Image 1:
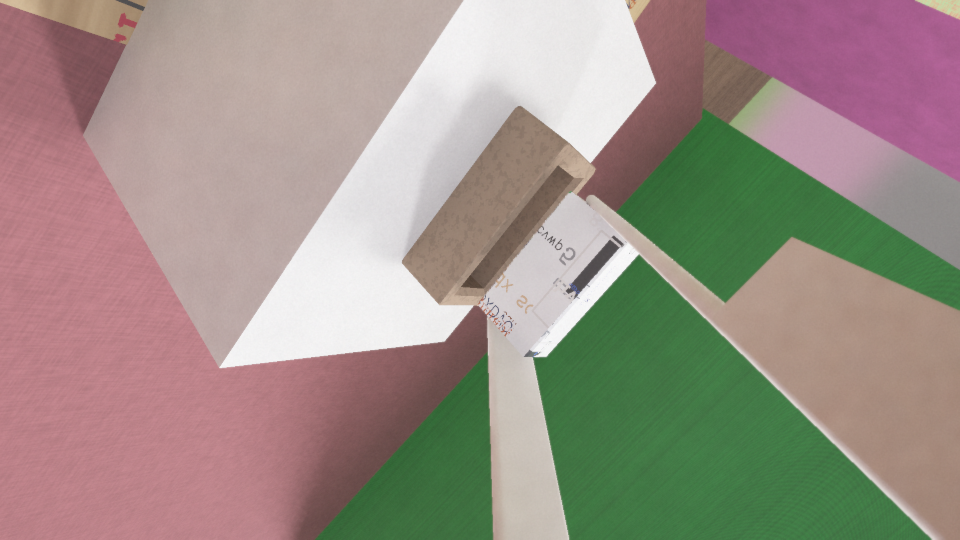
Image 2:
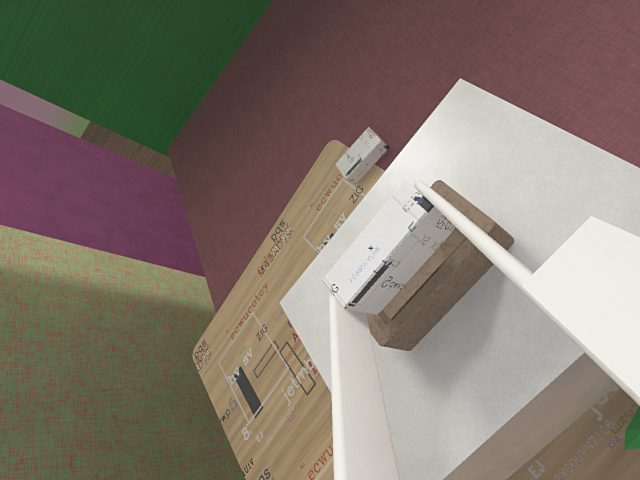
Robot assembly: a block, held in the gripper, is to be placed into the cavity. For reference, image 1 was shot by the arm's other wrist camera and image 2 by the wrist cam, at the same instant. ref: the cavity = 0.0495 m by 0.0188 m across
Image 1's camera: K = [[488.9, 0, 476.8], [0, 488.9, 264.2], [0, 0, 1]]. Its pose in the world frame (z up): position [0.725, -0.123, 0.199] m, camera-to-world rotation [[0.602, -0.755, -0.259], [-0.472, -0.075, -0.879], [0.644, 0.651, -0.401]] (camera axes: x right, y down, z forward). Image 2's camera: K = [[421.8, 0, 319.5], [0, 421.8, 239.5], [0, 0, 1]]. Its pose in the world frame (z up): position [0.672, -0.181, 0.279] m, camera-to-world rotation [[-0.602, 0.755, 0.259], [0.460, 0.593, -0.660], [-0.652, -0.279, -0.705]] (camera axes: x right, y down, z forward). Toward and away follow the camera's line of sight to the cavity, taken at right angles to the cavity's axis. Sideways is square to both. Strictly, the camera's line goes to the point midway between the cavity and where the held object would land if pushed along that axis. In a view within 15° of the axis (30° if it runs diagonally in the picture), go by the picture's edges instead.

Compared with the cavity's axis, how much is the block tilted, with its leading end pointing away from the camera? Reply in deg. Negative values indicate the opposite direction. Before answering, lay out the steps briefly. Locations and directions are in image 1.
Leading end at [531, 252]
20 mm back along its center line: [575, 294]
If it were straight, that would be at [577, 295]
The difference has a component of 1.6 px towards the camera
At about 0.77 px/mm, that's 1.6 / 0.77 = 2.1 mm
Its back end leans asin(2.1 / 20) = 6° that way, so its leading end points away from the camera
=> +6

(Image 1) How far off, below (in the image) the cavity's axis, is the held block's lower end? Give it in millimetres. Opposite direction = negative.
+1.6

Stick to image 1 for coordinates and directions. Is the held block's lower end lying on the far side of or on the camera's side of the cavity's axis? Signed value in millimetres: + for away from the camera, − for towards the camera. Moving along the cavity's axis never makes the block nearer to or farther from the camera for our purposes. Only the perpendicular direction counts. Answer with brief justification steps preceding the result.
Image 1: leading end at [531, 252], cavity at [520, 235]
Image 2: leading end at [405, 258], cavity at [410, 261]
Let g be the gap along the axis, d the offset away from image 1's camera, and s the offset downward in image 1
s ≈ 1.6 mm
In image 1 it looks 6.3 mm out along the axis: 0.92 g + 0.38 d = 6.3
In image 2 it looks 2.1 mm out along the axis: 0.54 g + 0.74 d - 0.39 s = 2.1
Solving: g = 7.6 mm, d = -1.9 mm
=> -1.9

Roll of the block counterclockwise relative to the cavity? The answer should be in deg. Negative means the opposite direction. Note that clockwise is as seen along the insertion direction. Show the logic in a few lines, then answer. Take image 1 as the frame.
Across its leading end, its midline runs from [489, 303] to [576, 197]
Matched to the cavity, that would run from [489, 303] to [576, 197]
So it's rolled about 0°
=> 0
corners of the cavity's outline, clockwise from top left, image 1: [560, 166], [578, 181], [487, 292], [460, 290]
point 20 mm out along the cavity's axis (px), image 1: [564, 276]
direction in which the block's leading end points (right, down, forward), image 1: [-0.59, -0.64, 0.49]
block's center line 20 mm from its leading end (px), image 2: [379, 247]
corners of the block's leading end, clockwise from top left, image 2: [432, 202], [458, 223], [378, 312], [358, 288]
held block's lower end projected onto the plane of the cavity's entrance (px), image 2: [415, 263]
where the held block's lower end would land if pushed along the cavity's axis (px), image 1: [515, 237]

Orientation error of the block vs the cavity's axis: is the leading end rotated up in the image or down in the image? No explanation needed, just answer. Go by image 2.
up

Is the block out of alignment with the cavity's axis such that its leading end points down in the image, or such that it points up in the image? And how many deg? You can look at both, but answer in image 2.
up, 2 deg
